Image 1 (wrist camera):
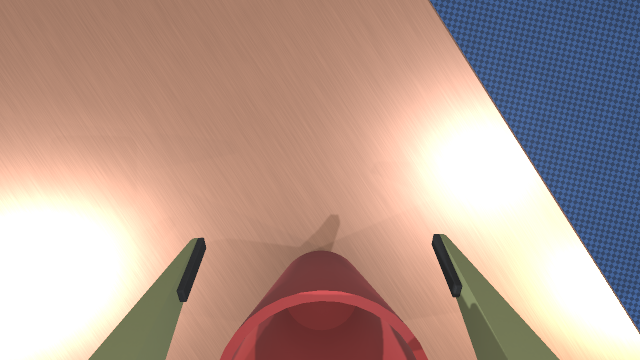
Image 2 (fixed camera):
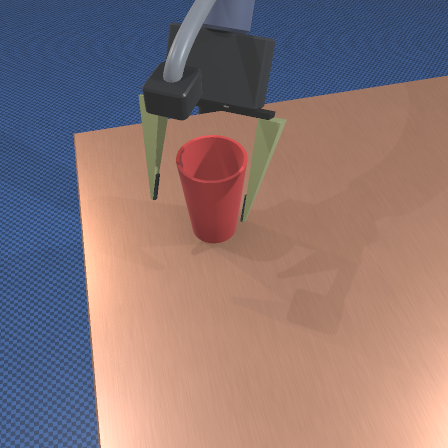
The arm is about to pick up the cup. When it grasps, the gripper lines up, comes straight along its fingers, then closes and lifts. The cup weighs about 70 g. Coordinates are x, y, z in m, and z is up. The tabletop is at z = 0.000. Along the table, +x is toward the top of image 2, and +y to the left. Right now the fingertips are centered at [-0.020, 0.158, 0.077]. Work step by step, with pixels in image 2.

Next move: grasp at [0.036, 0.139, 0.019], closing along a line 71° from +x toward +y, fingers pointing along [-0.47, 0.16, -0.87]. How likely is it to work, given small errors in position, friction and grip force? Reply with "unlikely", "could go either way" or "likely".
Open fingertips: [181, 200] and [255, 218]
Their height above the table: 0.019 m
Way in: clear.
The fingers overlap it by 0.045 m from their tips.
Width at the pads: 0.050 m
Once gripped, the pads press on it about 20° from head-on.
Weight: about 70 g
Center of mass: [213, 195]
The pads can hold that.
Answer: likely
